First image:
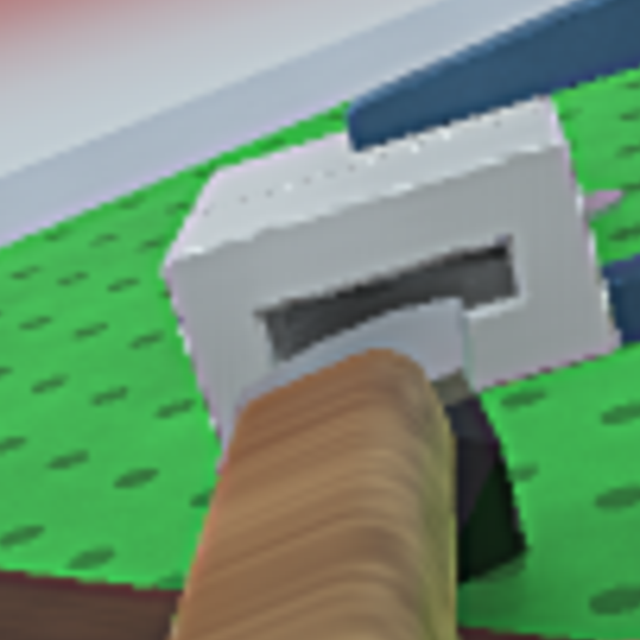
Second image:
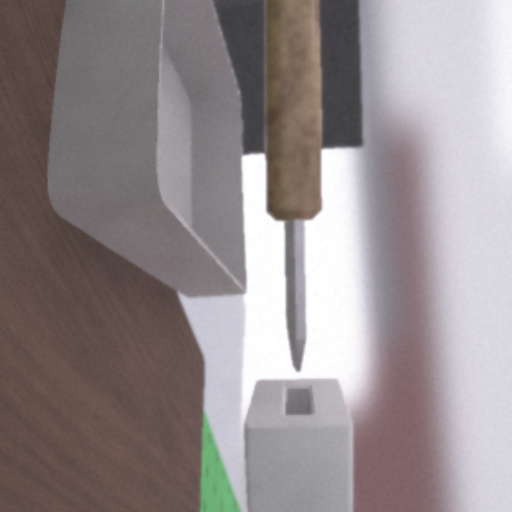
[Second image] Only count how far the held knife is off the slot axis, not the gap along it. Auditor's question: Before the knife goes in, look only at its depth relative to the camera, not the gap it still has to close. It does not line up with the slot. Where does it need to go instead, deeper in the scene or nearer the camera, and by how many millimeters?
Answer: Nearer the camera, 2.9 mm
